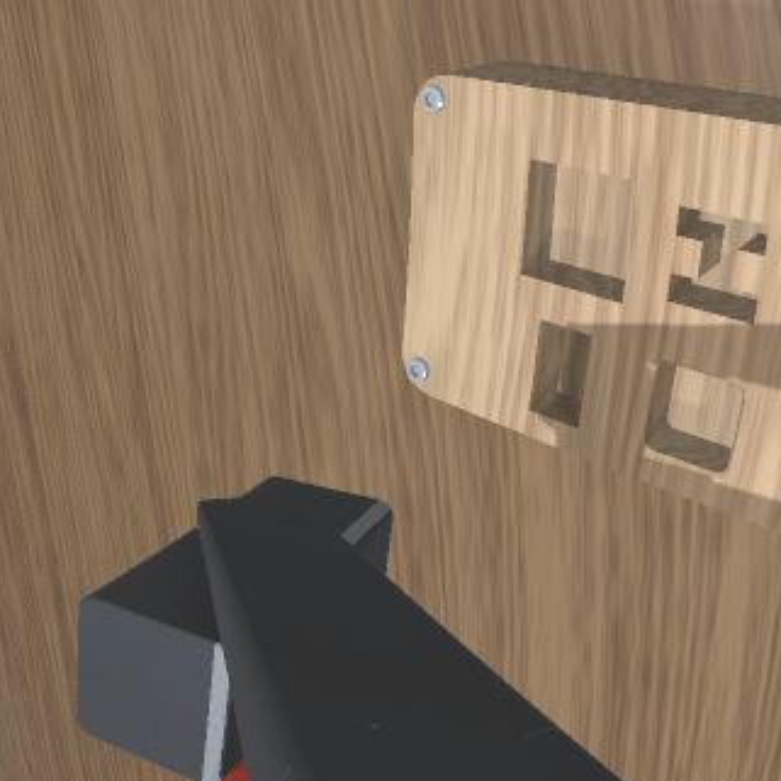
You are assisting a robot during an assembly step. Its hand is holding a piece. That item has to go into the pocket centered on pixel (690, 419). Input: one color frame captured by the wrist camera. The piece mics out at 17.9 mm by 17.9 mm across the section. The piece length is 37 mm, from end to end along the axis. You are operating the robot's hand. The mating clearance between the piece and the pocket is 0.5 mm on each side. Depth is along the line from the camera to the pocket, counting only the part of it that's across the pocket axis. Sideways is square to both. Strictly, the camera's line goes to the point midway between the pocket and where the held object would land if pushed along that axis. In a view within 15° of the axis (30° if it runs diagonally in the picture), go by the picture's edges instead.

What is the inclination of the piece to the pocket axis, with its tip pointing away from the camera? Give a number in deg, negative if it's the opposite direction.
18

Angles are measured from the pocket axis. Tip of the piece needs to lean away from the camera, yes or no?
No
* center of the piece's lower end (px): (321, 550)
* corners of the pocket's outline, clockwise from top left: (656, 360), (743, 387), (723, 477), (640, 447)
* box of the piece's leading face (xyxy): [254, 472, 395, 627]
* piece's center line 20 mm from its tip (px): (240, 621)
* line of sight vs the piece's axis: 36°
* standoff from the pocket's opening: 91.4 mm
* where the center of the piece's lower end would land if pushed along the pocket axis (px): (660, 328)
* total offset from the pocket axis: 18.5 mm
